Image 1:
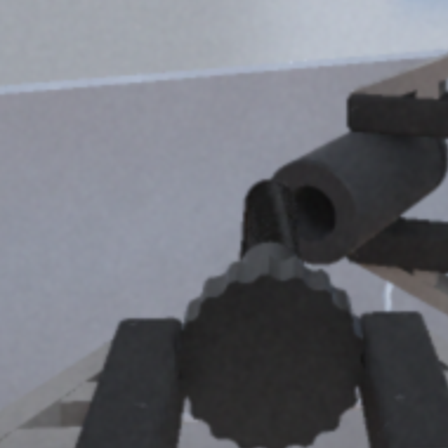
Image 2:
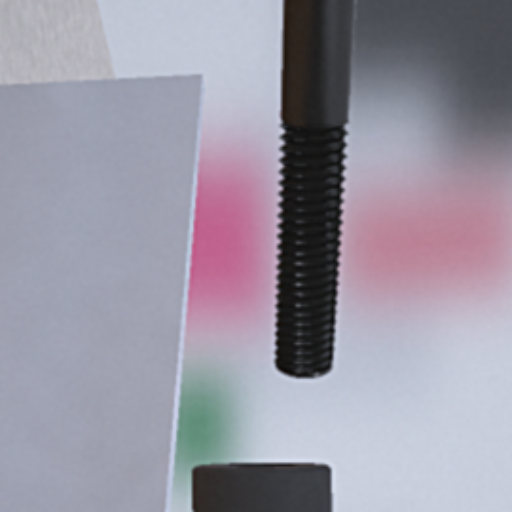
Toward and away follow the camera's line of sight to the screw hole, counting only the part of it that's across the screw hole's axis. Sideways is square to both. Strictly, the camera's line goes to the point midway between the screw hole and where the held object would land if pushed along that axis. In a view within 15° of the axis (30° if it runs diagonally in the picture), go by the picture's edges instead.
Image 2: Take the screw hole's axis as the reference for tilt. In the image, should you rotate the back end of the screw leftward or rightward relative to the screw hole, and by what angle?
Leftward, 2°

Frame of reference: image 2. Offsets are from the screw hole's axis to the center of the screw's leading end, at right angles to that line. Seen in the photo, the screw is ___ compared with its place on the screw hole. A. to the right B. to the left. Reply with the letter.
A

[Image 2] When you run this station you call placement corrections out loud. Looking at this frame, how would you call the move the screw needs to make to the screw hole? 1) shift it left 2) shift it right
1

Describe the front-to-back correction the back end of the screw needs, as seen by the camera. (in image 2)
Leaning away from the camera

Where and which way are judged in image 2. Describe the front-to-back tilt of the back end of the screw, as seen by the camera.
Leaning toward the camera
